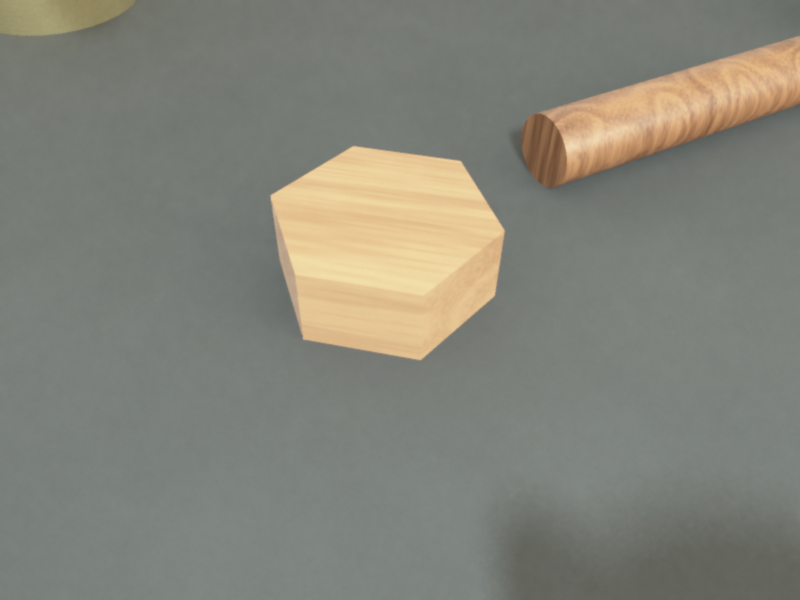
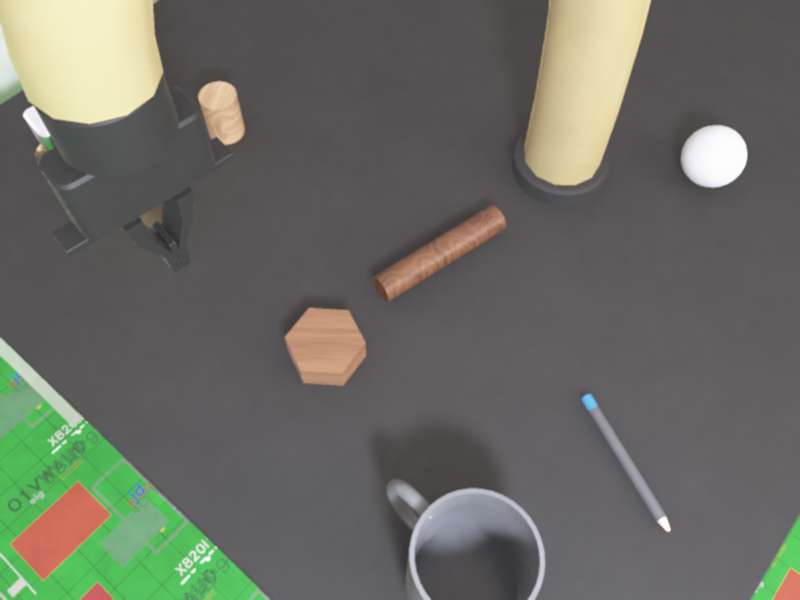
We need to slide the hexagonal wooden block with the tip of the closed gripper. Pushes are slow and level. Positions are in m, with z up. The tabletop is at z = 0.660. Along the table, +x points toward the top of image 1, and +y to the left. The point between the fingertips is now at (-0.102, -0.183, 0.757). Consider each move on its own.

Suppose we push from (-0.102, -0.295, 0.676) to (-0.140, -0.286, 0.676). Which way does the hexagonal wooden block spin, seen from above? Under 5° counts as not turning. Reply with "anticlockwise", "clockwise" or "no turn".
no turn

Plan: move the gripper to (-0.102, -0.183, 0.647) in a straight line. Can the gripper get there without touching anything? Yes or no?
No

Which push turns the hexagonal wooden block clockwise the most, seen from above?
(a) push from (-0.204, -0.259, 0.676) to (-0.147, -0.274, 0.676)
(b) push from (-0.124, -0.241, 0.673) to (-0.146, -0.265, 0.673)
(a)

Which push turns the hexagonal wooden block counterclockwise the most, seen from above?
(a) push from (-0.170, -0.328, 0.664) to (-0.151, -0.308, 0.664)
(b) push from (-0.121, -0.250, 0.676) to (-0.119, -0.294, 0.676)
(a)
